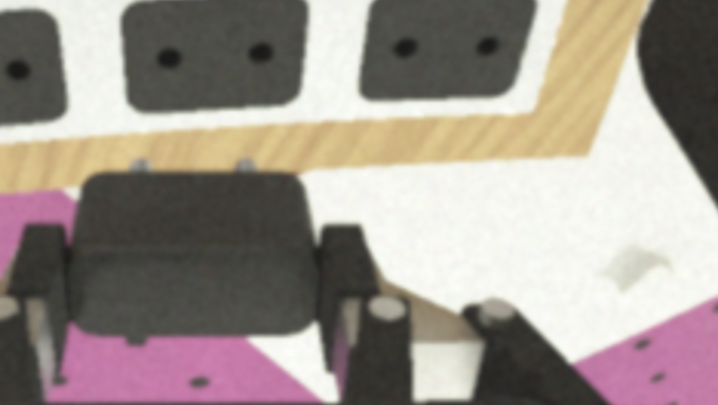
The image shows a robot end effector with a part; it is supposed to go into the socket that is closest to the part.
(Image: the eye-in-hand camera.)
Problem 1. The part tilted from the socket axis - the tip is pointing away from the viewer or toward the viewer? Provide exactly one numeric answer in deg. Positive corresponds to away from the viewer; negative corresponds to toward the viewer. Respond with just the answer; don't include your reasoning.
+16
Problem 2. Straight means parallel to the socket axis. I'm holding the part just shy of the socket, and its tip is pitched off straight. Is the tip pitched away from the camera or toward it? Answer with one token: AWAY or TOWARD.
AWAY
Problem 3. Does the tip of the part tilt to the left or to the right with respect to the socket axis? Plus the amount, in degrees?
Right, 3°
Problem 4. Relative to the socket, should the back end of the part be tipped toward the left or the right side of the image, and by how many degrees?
Toward the right side, 3 degrees
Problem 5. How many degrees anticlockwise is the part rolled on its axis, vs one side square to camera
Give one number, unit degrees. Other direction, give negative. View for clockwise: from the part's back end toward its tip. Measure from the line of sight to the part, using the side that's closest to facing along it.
0
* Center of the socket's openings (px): (215, 55)
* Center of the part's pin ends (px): (193, 167)
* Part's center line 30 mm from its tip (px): (193, 262)
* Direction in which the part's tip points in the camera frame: [0.00, -0.59, 0.81]
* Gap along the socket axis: 32.8 mm
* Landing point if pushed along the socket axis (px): (178, 56)
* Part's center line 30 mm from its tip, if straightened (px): (210, 298)
